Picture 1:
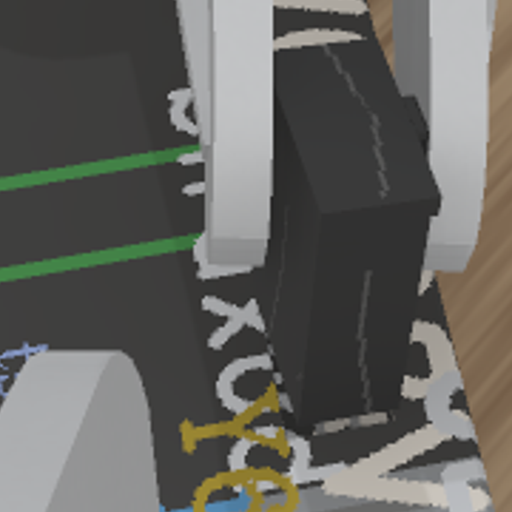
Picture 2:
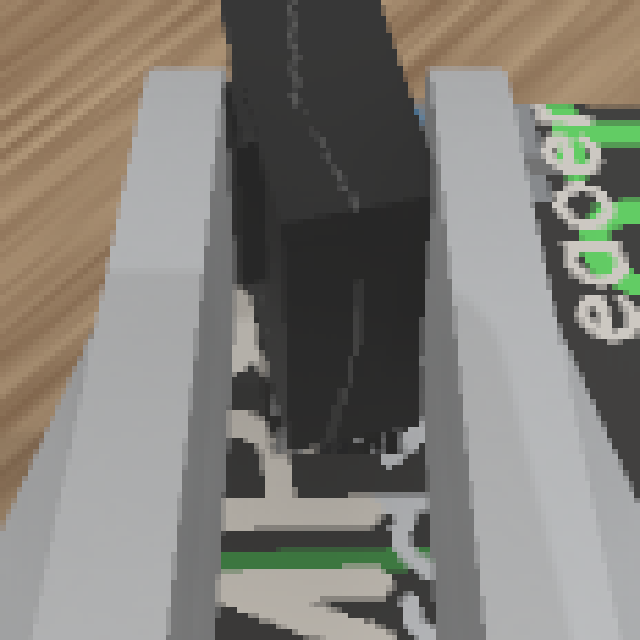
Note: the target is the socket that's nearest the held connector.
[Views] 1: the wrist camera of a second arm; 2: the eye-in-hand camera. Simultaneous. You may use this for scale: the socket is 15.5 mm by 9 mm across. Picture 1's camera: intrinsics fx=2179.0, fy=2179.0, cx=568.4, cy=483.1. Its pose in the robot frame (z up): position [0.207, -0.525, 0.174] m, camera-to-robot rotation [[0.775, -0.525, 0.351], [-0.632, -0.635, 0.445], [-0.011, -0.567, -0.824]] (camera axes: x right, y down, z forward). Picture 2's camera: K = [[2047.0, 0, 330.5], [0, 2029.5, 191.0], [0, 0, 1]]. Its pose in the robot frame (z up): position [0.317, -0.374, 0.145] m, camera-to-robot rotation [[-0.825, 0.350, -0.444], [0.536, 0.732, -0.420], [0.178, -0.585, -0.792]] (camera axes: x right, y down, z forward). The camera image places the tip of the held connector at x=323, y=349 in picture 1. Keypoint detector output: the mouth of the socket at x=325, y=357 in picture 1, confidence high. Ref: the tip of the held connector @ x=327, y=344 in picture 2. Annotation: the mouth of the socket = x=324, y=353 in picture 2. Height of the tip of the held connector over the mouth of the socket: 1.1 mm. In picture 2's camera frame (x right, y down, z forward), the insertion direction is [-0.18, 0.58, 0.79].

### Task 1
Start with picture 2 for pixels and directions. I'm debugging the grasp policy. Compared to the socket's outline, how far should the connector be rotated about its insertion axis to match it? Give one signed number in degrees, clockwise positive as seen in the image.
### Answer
7°

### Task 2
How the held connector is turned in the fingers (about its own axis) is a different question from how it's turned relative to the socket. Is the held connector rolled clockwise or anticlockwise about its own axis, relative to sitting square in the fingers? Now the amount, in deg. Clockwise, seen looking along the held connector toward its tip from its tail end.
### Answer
13 degrees anticlockwise

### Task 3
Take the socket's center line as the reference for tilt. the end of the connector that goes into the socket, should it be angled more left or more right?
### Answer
left

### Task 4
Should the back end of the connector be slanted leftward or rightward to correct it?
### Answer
It should be slanted rightward.
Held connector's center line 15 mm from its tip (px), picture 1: x=337, y=228
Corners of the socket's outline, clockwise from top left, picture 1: x=258, y=297, x=362, y=278, x=394, y=420, x=285, y=440
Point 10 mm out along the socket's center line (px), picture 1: x=312, y=280
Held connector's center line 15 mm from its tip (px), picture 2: x=327, y=213
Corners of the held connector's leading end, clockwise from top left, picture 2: x=241, y=266, x=363, y=243, x=417, y=427, x=289, y=453
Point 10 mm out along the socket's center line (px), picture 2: x=352, y=270
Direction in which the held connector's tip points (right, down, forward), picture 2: [0.00, 0.59, 0.80]
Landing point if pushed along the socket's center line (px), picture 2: x=324, y=353
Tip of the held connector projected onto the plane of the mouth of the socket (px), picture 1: x=325, y=357
